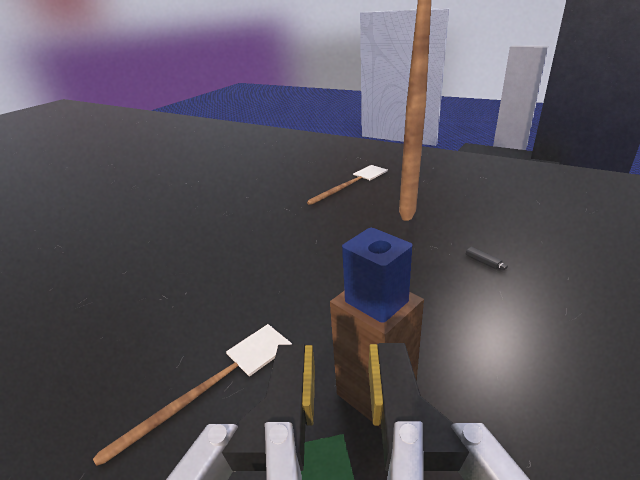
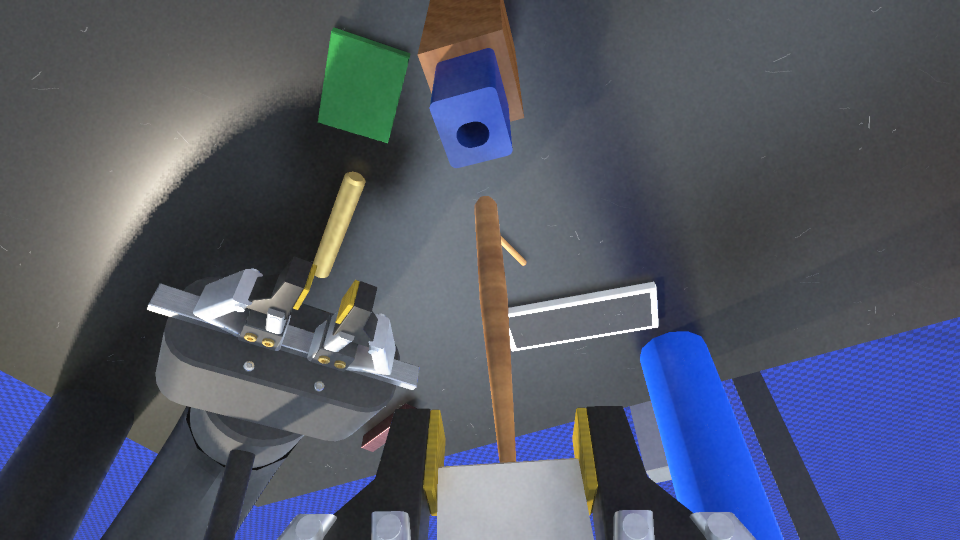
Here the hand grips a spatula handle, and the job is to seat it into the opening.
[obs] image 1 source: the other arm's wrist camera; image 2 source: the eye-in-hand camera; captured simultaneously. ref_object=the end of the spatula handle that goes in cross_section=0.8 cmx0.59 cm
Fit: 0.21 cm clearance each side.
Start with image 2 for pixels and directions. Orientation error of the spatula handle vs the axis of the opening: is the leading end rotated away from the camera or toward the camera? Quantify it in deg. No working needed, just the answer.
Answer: away, 1°
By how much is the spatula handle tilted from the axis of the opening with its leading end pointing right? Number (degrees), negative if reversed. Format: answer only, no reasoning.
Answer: -2
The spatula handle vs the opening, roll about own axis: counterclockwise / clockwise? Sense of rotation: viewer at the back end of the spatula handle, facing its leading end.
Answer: clockwise
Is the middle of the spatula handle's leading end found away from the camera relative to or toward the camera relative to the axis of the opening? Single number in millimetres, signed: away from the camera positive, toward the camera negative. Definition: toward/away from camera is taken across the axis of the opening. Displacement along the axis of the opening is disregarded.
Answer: 14
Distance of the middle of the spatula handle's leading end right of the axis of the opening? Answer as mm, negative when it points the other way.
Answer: 4
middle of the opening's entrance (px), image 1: [379, 247]
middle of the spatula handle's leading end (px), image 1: [406, 218]
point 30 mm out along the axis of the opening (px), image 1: [380, 192]
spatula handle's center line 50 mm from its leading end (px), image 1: [416, 103]
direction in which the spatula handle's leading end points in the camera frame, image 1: [0.04, 0.86, 0.51]
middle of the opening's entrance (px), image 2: [472, 134]
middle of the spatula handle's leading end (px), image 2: [485, 200]
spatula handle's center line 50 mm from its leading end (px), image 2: [493, 300]
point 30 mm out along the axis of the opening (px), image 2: [472, 179]
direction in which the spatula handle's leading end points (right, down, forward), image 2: [-0.04, -0.67, 0.74]
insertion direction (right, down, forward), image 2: [0.00, -0.68, 0.74]
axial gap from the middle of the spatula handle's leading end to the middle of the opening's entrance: 21 mm
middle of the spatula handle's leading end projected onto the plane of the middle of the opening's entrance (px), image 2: [484, 168]
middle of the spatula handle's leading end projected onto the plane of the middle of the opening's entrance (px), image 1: [404, 257]
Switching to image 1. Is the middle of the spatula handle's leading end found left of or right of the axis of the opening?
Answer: right
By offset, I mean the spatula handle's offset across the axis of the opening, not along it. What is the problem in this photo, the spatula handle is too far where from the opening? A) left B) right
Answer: B
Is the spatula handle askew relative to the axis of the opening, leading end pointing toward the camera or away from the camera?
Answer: toward
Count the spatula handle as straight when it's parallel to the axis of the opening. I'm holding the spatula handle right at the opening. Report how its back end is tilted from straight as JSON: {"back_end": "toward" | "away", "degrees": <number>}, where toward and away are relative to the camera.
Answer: {"back_end": "away", "degrees": 2}
